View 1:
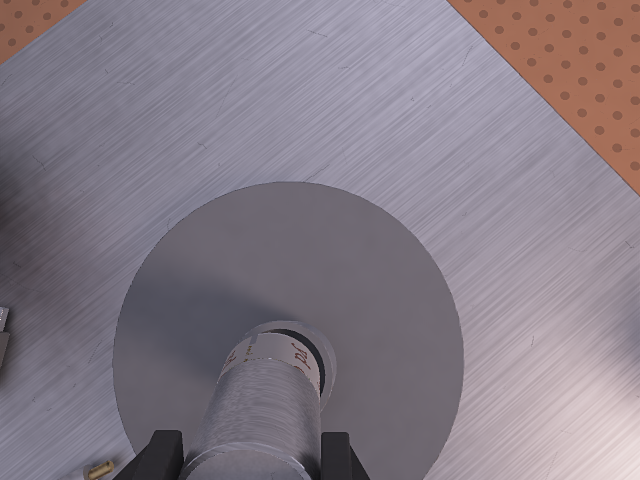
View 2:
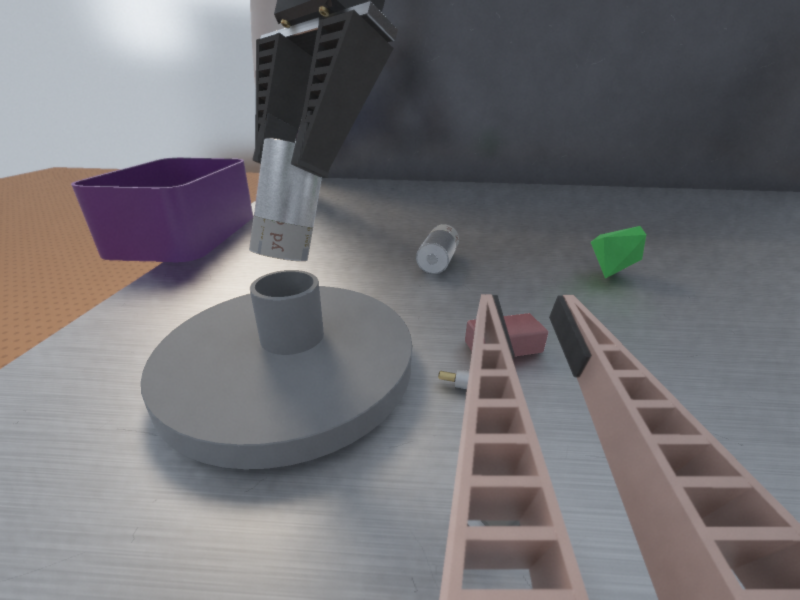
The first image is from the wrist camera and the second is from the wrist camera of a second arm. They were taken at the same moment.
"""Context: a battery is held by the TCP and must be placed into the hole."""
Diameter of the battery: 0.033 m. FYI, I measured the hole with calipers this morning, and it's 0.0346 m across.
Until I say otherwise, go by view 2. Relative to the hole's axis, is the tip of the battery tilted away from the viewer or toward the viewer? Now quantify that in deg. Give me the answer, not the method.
14° toward

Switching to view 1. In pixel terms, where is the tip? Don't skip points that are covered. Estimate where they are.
(271, 377)

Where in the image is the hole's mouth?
(279, 375)

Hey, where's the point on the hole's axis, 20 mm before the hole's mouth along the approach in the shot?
(270, 381)

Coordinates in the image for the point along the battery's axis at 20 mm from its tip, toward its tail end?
(265, 409)

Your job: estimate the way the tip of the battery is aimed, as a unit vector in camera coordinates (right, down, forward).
[0.00, -0.20, 0.98]

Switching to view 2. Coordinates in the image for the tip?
(279, 255)

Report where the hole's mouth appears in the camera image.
(284, 283)

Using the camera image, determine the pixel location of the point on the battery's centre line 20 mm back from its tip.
(284, 221)

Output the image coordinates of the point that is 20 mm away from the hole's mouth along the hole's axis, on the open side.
(280, 252)

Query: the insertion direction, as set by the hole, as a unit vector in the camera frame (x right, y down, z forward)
[-0.02, 0.87, 0.49]

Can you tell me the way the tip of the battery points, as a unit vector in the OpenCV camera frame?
[-0.21, 0.96, 0.18]

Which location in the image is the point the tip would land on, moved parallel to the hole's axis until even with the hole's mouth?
(283, 284)

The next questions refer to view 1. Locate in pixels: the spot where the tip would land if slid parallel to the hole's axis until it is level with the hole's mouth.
(279, 372)

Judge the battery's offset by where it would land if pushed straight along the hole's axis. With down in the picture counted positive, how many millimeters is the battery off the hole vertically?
-1.1 mm

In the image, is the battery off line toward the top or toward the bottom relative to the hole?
Toward the top

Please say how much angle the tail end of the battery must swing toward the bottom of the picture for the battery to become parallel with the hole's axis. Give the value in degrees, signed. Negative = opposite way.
-21

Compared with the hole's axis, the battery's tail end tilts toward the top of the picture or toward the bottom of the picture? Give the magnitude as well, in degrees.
21° down

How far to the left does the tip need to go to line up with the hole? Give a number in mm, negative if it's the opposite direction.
0.0
